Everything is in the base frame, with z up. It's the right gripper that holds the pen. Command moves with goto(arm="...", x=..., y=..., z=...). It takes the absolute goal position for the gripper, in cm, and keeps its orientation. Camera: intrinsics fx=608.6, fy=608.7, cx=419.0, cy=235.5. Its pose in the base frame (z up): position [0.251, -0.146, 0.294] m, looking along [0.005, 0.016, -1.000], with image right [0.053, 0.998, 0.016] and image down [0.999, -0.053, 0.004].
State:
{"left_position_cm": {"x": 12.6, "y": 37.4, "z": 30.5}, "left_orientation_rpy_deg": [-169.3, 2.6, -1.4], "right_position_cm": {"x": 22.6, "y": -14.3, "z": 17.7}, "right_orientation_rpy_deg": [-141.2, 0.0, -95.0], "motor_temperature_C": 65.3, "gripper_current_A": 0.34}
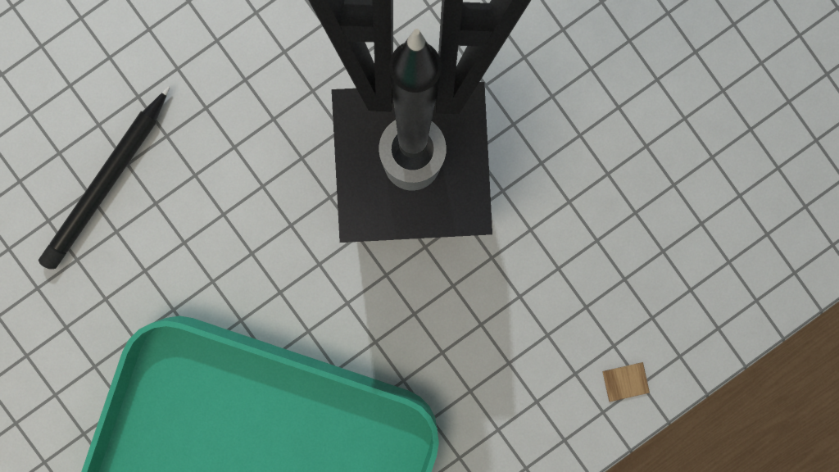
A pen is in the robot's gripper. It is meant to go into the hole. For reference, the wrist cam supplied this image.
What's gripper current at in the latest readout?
0.34 A
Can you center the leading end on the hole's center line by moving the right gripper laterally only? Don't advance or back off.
goto(arm="right", x=22.7, y=-14.3, z=17.7)
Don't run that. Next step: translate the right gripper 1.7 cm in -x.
goto(arm="right", x=20.9, y=-14.3, z=17.7)
